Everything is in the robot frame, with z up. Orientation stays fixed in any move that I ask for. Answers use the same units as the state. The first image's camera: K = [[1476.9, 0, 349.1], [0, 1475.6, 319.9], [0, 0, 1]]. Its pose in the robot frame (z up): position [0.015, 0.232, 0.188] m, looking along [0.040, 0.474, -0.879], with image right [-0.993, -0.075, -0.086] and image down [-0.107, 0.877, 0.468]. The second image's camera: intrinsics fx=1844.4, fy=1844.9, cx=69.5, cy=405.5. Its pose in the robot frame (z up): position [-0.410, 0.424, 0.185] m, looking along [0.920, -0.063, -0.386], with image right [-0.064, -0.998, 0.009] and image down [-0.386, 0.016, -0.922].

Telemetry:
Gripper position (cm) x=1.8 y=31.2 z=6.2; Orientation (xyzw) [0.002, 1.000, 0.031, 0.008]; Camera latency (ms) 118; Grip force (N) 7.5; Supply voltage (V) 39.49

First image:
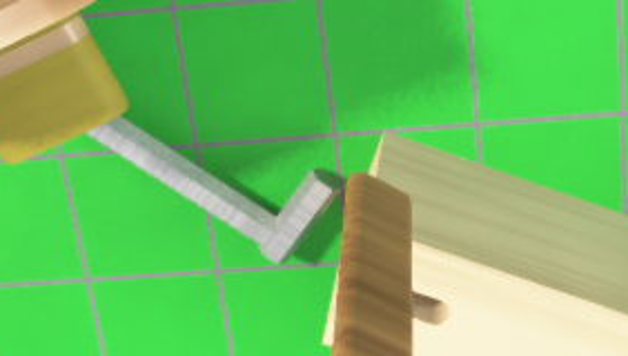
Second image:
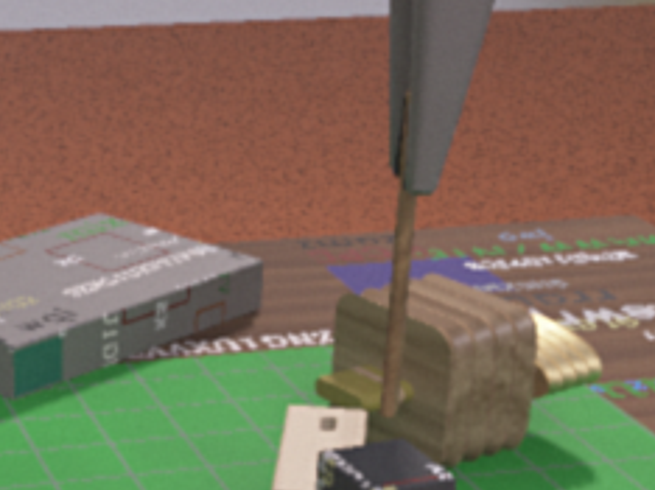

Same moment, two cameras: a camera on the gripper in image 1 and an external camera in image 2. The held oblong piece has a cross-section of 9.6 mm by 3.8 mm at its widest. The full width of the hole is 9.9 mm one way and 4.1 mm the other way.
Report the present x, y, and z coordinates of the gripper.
x=1.8 y=31.2 z=6.2
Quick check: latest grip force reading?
7.5 N
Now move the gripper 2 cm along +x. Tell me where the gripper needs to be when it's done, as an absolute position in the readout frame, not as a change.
x=3.8 y=31.2 z=6.2
